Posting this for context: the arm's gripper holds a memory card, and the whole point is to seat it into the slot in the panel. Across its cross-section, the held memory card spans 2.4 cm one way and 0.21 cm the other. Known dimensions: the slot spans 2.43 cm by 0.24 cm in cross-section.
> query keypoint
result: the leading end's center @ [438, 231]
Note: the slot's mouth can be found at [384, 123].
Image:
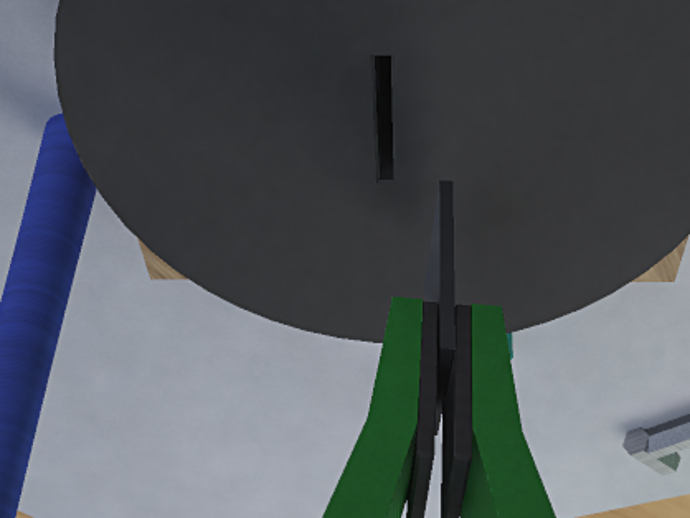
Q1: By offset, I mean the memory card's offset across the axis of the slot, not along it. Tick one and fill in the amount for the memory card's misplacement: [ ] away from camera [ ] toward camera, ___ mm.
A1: Away from camera, 16.6 mm

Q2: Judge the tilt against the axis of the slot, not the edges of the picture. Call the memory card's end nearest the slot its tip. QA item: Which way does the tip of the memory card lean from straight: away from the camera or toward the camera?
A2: The tip leans 3° toward the camera.

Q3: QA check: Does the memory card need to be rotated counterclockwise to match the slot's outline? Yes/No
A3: Yes

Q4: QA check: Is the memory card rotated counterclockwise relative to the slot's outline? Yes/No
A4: No

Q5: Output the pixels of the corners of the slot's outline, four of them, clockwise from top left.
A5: [374, 57], [390, 57], [393, 181], [379, 181]

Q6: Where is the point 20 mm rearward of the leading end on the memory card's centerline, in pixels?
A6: [438, 329]

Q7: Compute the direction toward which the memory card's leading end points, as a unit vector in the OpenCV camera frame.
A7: [0.02, -0.83, 0.56]

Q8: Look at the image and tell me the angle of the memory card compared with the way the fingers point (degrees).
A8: 11 degrees

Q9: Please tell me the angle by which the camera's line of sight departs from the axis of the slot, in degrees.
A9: 39 degrees

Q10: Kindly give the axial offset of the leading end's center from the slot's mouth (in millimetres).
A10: 7.0 mm

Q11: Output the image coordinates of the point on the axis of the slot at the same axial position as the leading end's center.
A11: [383, 153]

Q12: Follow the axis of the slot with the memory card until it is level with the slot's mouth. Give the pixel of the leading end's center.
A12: [438, 202]

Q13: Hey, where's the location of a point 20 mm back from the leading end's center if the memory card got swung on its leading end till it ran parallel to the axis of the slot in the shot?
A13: [438, 325]
